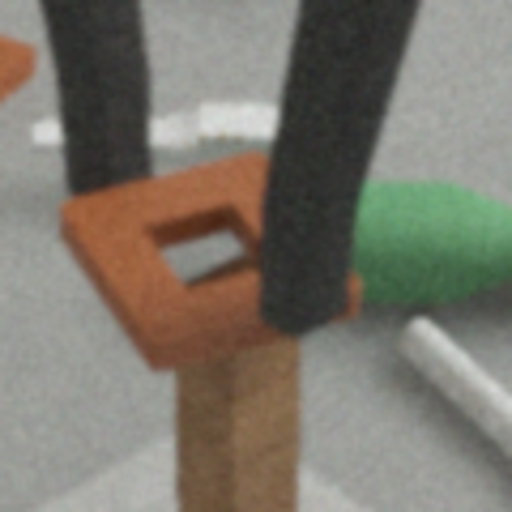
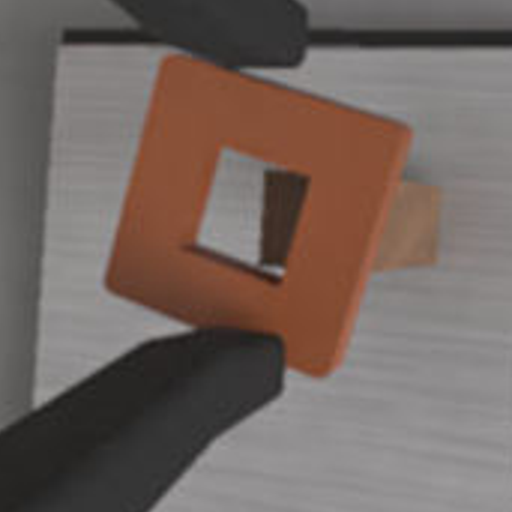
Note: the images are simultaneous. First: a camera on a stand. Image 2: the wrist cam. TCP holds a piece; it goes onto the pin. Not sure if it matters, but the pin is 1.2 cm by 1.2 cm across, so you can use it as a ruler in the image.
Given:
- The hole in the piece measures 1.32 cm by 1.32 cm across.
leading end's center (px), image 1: (207, 275)
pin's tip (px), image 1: (238, 283)
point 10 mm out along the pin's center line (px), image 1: (239, 222)
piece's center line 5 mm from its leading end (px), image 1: (209, 246)
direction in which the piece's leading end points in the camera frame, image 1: [-0.11, 0.80, 0.59]
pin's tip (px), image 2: (305, 221)
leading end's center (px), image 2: (259, 209)
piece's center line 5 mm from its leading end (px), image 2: (243, 213)
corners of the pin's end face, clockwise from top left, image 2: (268, 176), (348, 181), (342, 266), (262, 259)
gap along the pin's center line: 3.2 mm
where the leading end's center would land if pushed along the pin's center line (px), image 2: (268, 210)
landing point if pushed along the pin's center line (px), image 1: (207, 294)
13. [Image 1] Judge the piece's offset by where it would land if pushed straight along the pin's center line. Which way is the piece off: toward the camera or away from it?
Toward the camera, 2.4 mm.
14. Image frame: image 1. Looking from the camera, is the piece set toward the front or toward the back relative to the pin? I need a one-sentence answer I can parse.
It is set toward the front.
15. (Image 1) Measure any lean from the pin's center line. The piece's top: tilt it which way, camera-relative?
Away from the camera.
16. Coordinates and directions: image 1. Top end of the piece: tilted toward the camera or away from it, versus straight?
Toward
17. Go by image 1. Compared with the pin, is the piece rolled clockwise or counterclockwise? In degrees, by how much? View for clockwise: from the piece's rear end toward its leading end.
clockwise, 15°
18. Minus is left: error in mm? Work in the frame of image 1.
-4.2 mm
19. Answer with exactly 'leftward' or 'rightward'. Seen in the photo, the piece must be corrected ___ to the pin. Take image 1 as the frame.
rightward
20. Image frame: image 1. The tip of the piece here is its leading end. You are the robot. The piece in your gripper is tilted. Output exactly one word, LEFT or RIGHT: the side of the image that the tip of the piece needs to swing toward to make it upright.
RIGHT
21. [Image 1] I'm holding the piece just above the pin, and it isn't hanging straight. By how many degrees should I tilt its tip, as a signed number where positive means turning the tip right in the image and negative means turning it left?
4°
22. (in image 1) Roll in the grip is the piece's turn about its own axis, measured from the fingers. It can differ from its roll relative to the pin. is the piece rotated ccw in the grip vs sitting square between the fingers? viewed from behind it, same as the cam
no
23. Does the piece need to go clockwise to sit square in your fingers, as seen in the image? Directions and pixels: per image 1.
No
